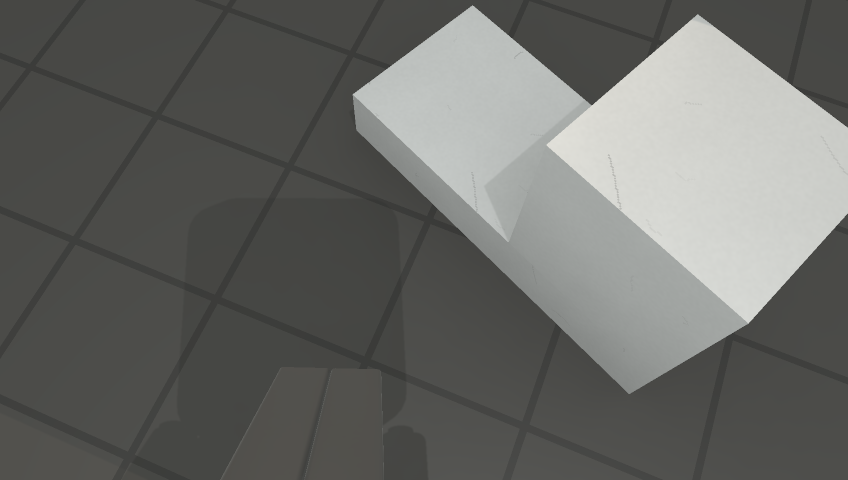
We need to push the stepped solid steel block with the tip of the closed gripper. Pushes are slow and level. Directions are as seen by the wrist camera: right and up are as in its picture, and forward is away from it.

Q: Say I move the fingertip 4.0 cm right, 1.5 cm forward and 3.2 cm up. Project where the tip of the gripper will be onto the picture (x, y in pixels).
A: (584, 206)

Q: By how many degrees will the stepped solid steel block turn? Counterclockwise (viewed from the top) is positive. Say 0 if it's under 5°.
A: 0

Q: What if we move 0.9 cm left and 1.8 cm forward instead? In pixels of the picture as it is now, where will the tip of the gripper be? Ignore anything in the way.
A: (289, 398)

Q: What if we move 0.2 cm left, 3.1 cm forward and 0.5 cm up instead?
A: (342, 354)

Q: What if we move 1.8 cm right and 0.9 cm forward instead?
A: (452, 411)
